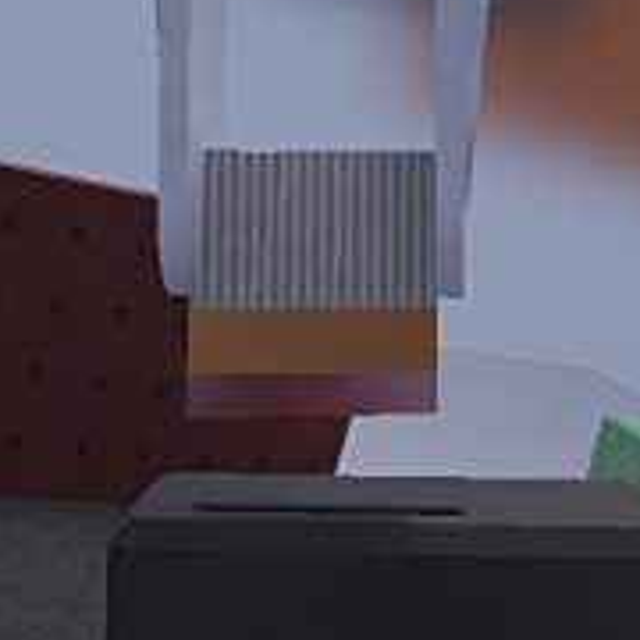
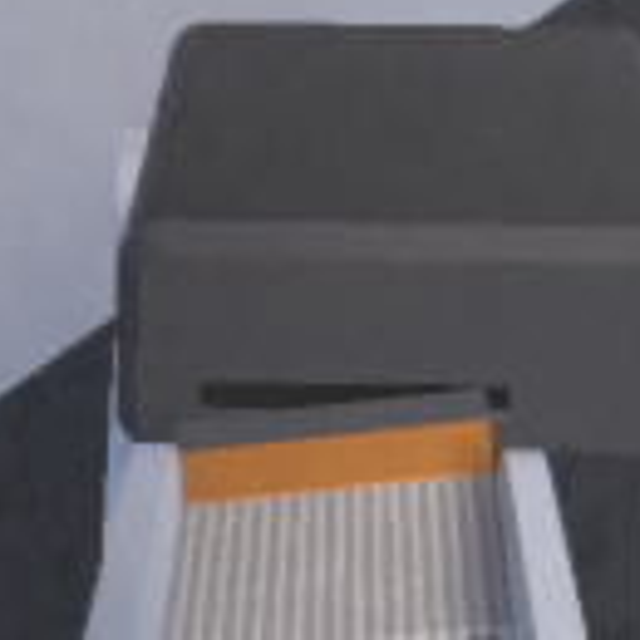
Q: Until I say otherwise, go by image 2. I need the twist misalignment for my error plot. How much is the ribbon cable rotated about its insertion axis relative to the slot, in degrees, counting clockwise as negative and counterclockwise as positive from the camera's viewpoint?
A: 7°
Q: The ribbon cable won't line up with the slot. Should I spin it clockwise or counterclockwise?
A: Spin it 7° clockwise.
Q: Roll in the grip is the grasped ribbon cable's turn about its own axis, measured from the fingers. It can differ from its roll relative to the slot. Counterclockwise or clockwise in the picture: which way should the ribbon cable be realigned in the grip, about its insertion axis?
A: clockwise
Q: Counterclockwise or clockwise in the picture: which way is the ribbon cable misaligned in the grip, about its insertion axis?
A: counterclockwise
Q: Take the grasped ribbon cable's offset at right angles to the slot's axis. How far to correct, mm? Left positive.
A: -1.8 mm
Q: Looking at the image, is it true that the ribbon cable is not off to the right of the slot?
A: Yes
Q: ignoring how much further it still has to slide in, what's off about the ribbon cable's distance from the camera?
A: it's too close
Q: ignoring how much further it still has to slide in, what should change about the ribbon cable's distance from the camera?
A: make it farther
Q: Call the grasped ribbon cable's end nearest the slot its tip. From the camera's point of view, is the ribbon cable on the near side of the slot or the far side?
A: The near side.
